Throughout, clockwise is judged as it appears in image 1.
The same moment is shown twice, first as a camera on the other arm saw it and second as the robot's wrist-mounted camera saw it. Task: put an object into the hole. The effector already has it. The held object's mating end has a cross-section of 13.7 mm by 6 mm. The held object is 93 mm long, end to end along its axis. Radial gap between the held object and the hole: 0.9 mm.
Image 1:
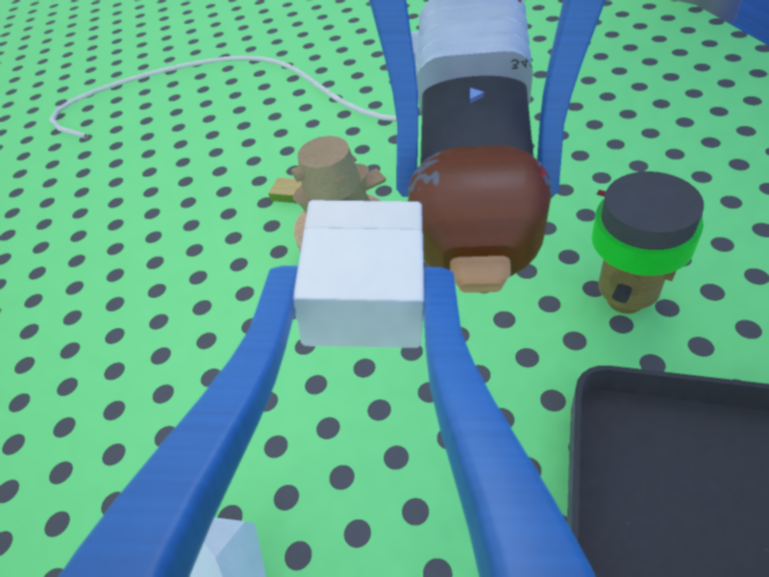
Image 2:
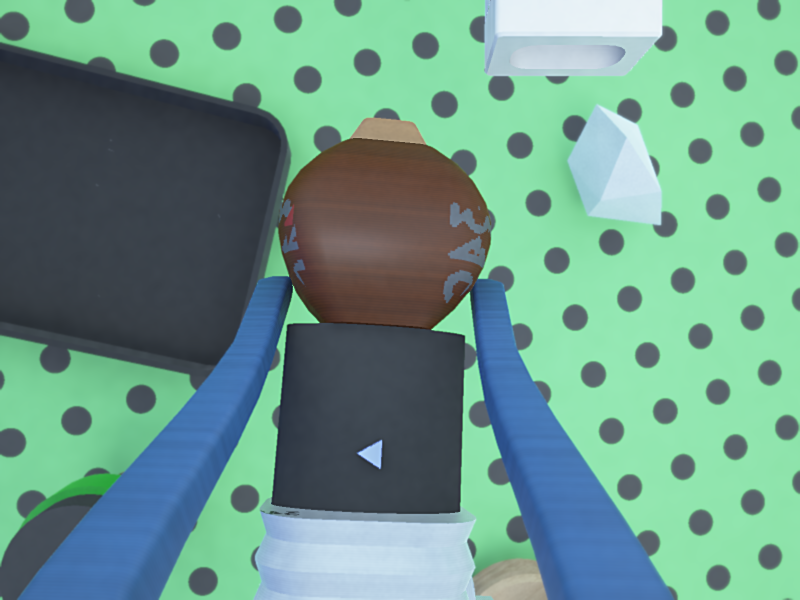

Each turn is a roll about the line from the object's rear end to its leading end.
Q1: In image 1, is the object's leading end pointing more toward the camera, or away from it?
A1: Toward
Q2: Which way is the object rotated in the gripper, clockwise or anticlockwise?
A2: Anticlockwise
